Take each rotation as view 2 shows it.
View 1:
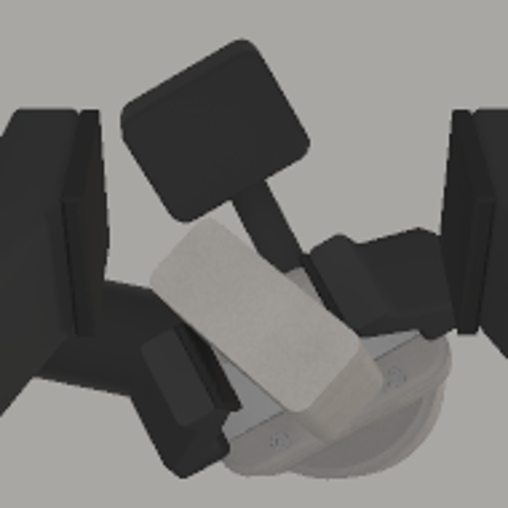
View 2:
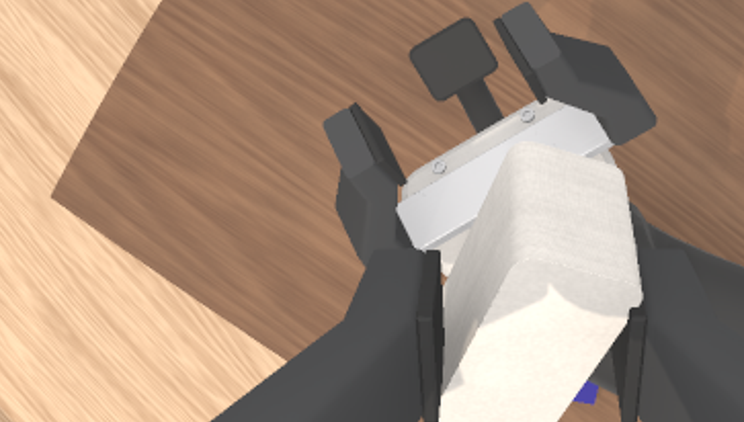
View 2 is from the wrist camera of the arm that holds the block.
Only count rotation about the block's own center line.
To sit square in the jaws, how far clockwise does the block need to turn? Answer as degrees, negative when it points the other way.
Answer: -20.8
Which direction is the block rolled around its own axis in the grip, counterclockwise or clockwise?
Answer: Clockwise
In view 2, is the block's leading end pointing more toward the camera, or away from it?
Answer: Away
